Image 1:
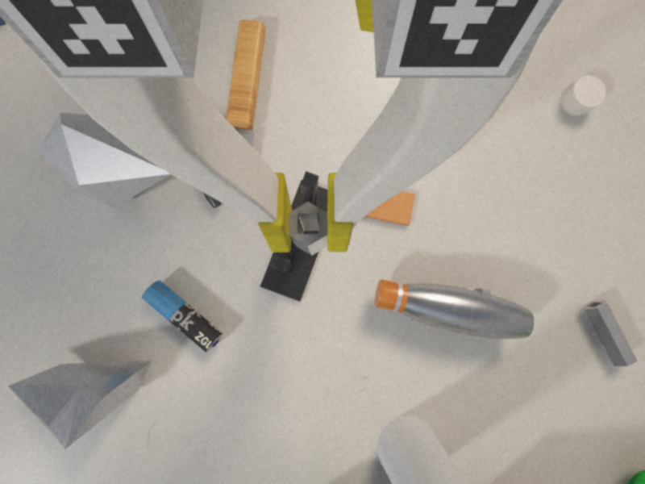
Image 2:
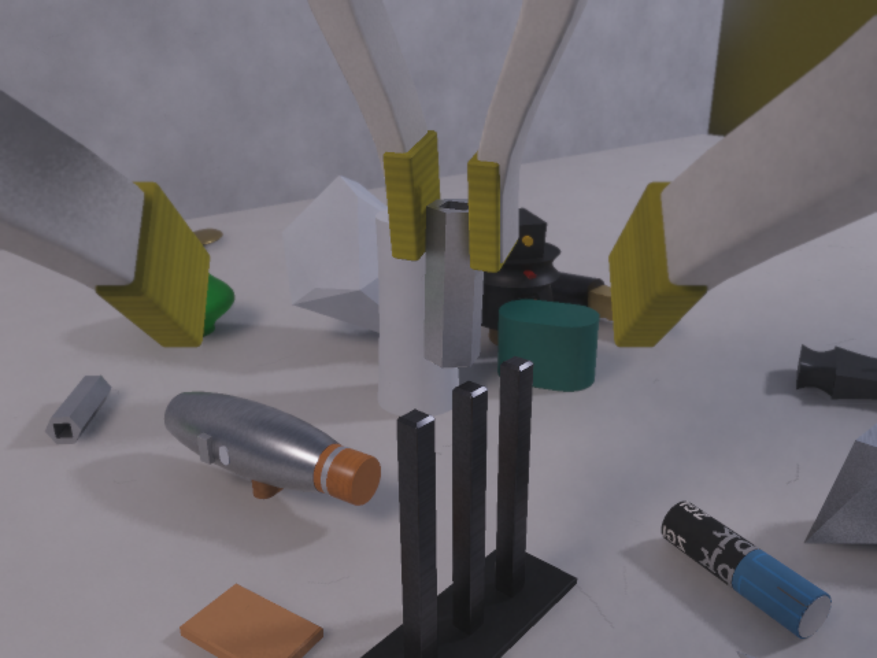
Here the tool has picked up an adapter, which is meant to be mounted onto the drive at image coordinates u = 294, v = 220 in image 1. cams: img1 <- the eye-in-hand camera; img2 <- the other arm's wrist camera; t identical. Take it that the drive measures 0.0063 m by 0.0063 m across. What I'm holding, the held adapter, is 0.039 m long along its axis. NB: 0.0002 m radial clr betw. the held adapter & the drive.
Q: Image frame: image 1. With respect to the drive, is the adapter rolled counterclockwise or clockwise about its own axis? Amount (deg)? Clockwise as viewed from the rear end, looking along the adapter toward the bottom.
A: 20.3° counterclockwise

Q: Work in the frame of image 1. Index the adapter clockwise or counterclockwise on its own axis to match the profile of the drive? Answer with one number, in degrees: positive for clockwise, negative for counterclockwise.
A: 20.3

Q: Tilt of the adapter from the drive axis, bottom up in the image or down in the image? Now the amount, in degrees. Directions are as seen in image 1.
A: 0.8° down

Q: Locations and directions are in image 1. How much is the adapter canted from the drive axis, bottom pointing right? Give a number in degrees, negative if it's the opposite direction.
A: 2.2

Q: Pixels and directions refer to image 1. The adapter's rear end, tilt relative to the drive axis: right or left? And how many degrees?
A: 2.2° left

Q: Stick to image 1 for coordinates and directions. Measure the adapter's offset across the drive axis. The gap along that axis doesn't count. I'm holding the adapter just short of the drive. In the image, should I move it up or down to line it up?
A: up

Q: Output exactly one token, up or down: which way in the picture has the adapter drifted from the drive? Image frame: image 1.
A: down
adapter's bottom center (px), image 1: (311, 238)
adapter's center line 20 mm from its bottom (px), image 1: (310, 231)
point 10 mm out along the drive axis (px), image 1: (293, 216)
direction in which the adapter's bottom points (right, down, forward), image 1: [0.00, 0.11, 0.99]
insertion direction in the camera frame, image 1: [-0.04, 0.09, 1.00]
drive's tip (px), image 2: (470, 386)
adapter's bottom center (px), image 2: (451, 357)
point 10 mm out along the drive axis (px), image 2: (470, 348)
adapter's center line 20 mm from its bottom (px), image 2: (454, 281)
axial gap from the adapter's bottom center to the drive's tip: 3.1 mm
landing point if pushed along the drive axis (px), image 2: (452, 368)
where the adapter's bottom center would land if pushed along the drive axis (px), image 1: (311, 239)
